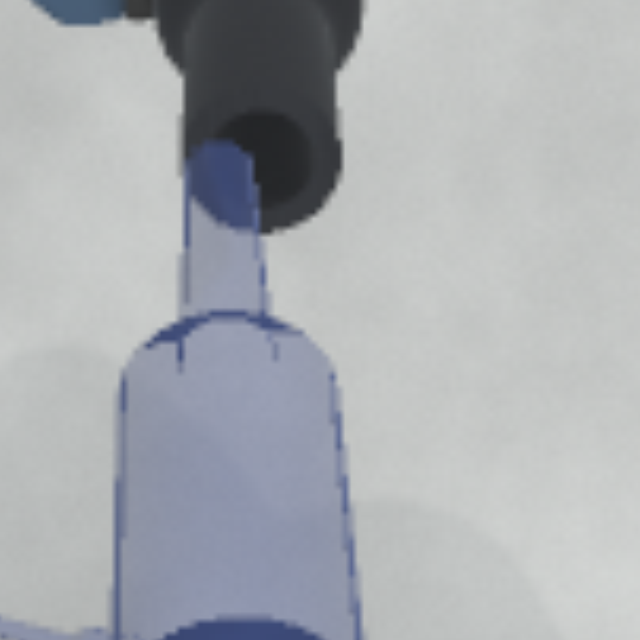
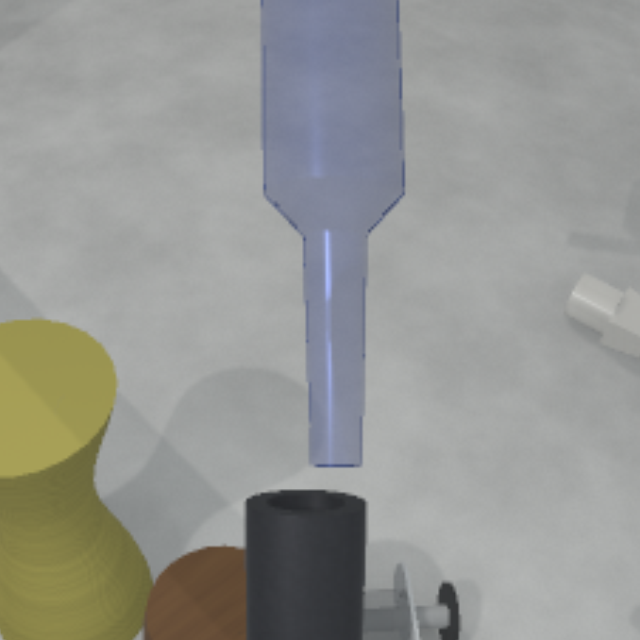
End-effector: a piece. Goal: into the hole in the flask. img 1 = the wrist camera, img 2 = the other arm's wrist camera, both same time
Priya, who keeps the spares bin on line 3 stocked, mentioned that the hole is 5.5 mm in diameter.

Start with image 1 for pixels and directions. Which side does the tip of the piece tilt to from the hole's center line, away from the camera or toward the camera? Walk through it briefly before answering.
Tip at (219, 170)
30 mm back along its center line: (235, 584)
If it were straight, that would be at (209, 502)
The difference has a component of 85.7 px away from the camera
At about 21.71 px/mm, that's 85.7 / 21.71 = 3.9 mm
Its rear end leans asin(3.9 / 30) = 7° that way, so its tip points toward the camera
So: toward

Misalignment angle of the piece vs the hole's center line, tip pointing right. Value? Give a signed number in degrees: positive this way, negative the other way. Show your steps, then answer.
Tip at (219, 170)
30 mm back along its center line: (235, 584)
If it were straight, that would be at (209, 502)
The difference has a component of 26.5 px right
At about 26.38 px/mm, that's 26.5 / 26.38 = 1.0 mm
Its rear end leans asin(1.0 / 30) = 2° that way, so its tip points left
So: -2

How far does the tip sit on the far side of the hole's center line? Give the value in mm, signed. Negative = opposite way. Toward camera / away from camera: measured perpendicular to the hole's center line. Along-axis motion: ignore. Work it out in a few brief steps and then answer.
Image 1: tip at (219, 170), hole at (260, 160)
Image 2: tip at (336, 465), hole at (306, 502)
Let g be the gap along the axis, d the offset away from image 1's camera, and s the offset to the right in image 1
s ≈ -2.1 mm
In image 1 it looks 0.5 mm out along the axis: 0.41 g + 0.91 d + 0.02 s = 0.5
In image 2 it looks 2.5 mm out along the axis: 0.98 g + 0.22 d + 0.03 s = 2.5
Solving: g = 2.8 mm, d = -0.6 mm
So: -0.6

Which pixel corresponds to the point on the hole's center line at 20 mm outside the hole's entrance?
(263, 351)

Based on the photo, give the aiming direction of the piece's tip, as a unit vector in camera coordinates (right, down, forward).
[0.01, -0.59, 0.81]

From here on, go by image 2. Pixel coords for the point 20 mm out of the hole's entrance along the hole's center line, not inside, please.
(308, 206)

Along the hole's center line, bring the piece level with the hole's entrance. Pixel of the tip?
(335, 505)

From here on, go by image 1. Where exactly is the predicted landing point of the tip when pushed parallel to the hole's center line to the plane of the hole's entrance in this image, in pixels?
(219, 148)
